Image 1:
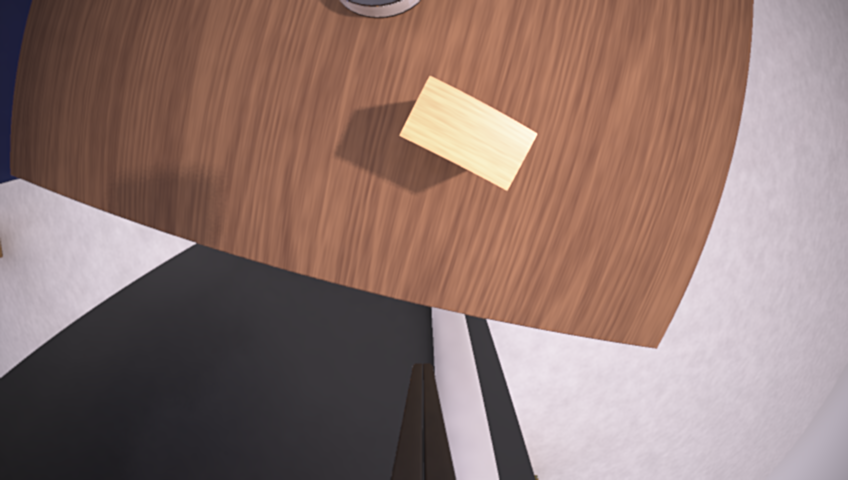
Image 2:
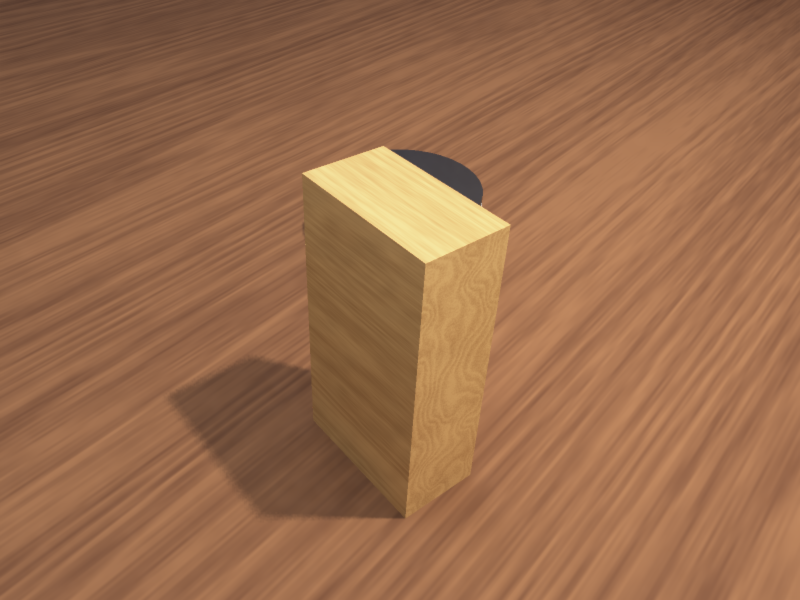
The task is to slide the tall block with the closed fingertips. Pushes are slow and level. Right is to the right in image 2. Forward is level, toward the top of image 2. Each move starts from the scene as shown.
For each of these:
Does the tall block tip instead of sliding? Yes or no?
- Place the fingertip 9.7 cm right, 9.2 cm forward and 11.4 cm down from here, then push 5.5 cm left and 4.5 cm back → Yes
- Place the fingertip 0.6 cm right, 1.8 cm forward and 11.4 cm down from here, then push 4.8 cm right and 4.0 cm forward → Yes
